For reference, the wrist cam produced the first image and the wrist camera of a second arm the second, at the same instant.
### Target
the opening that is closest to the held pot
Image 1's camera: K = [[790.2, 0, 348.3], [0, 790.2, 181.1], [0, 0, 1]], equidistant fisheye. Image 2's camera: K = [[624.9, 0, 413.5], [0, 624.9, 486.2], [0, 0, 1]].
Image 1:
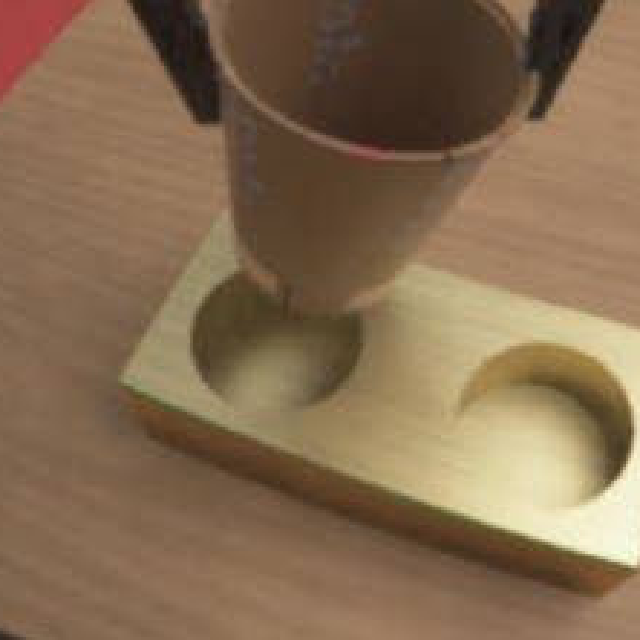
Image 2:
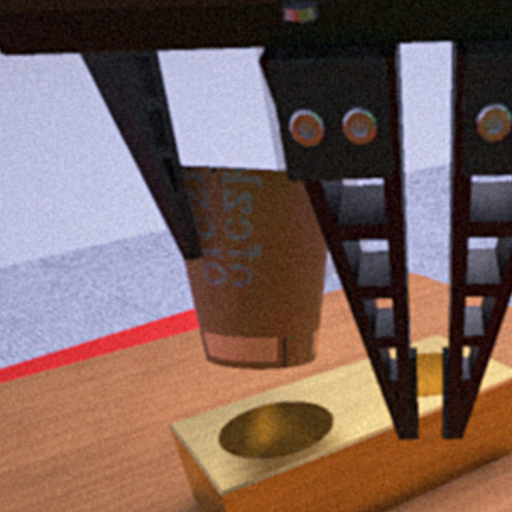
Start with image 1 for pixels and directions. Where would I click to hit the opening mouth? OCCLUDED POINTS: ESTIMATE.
(276, 333)
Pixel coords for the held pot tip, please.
(320, 239)
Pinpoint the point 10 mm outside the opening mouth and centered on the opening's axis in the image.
(272, 314)
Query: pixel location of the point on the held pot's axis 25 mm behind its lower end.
(337, 175)
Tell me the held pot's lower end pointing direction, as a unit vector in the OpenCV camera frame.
[-0.19, 0.63, 0.75]
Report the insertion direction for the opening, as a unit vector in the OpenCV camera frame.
[0.03, 0.64, 0.77]
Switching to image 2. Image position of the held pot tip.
(262, 356)
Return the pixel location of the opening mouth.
(276, 427)
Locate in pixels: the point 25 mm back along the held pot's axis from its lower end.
(258, 292)
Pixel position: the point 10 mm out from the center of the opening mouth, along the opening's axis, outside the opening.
(271, 405)
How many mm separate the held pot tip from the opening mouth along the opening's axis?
23.3 mm
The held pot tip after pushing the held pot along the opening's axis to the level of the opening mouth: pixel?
(274, 407)
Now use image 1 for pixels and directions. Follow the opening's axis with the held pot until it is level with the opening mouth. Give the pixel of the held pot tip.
(325, 289)
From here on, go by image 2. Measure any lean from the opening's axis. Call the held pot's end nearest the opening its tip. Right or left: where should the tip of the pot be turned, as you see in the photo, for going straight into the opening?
right
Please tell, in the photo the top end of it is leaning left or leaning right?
right
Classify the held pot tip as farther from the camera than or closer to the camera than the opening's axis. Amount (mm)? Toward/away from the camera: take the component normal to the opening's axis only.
18.7 mm farther
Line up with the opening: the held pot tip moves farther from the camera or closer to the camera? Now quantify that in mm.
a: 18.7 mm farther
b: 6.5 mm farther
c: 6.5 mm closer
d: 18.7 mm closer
d
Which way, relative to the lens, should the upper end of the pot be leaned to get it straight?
Toward the lens
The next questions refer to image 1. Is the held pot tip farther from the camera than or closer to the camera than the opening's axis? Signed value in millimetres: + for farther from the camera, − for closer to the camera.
11.5
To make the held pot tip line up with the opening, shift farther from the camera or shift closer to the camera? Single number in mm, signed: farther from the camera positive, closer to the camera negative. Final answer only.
-11.5
